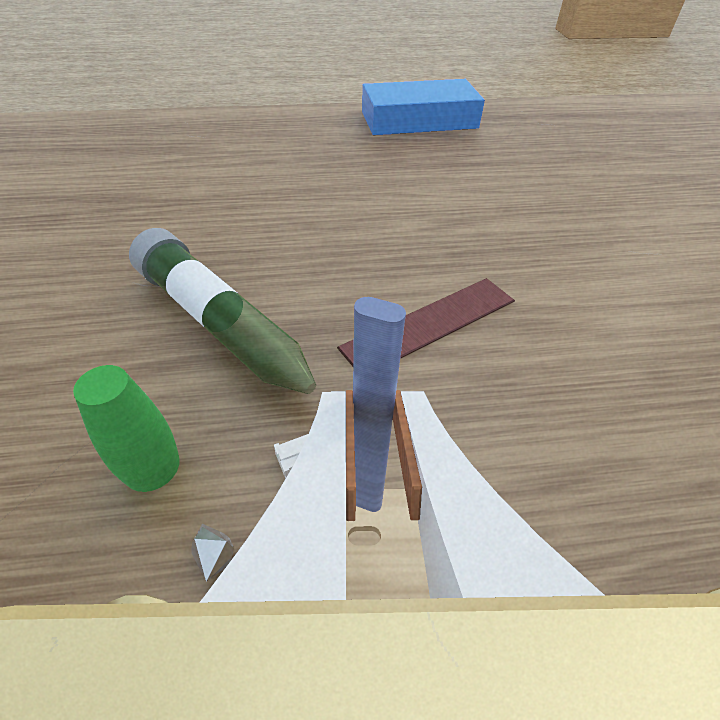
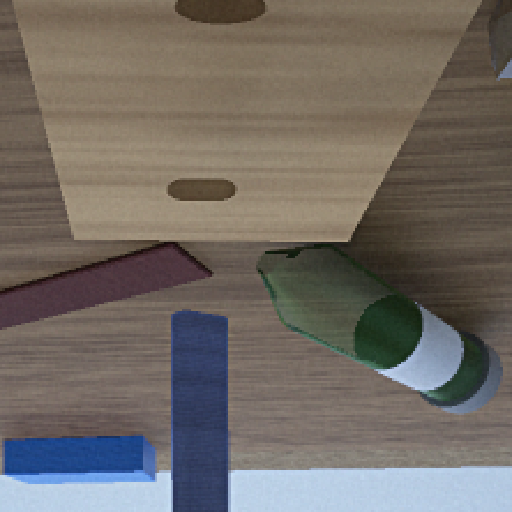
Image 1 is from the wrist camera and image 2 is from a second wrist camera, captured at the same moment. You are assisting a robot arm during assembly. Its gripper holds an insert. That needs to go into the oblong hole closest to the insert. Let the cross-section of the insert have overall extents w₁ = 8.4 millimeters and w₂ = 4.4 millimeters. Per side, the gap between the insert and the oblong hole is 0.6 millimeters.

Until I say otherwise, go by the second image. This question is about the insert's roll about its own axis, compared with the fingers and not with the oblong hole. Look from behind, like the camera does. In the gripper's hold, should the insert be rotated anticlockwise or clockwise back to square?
It should be rotated anticlockwise by 22 degrees.
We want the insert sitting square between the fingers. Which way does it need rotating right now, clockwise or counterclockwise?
It needs rotating counterclockwise, by 22°.
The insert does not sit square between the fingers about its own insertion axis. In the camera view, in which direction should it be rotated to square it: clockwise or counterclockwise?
Counterclockwise
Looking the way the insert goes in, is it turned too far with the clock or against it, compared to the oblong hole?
With it
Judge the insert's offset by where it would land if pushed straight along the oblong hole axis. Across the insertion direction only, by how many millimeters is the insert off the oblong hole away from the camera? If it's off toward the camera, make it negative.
+2.6 mm
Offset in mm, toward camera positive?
-2.6 mm
